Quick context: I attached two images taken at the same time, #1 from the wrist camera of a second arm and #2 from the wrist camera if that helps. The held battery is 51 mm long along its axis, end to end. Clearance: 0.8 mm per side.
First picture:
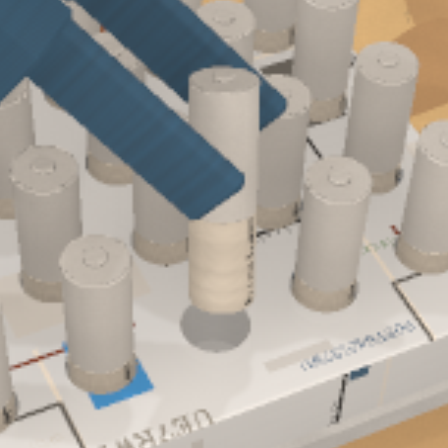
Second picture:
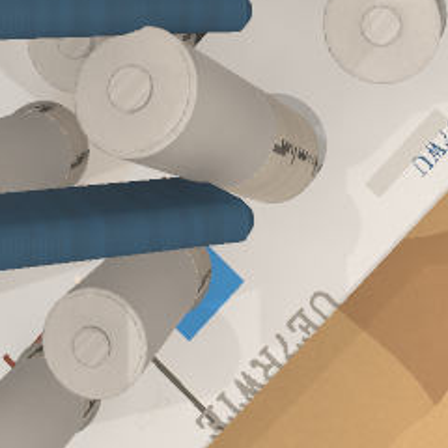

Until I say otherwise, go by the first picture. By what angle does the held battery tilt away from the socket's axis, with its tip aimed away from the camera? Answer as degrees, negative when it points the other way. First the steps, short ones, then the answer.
If it were straight, the held battery would be seen about 40° from end-on
It's seen about 59° from end-on
Its rear end leans 59 - 40 = 19° further from the camera, so its tip points nearer to the camera
Answer: -19

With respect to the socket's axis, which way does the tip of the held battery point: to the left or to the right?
right

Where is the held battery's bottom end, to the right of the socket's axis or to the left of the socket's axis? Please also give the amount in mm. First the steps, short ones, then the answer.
Tip at (221, 297), socket at (215, 324)
Gap along the axis ≈ 9.6 mm
Pushed straight in, it lands at (220, 325)
Its miss has a component of 4.7 px to the right
Scale that way ≈ 4.45 px/mm
Offset = 4.7 / 4.45 = 1.1 mm
Answer: right, 1.1 mm
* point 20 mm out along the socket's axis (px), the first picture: (218, 264)
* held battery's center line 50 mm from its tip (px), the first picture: (224, 79)
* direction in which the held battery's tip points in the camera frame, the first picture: [-0.02, 0.81, 0.58]
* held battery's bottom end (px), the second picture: (273, 154)
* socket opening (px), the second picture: (276, 143)
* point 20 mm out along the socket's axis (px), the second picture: (253, 167)
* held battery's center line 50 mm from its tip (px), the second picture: (132, 89)
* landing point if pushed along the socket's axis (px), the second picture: (283, 143)

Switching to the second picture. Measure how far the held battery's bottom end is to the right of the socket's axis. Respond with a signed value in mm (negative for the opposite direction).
1.1
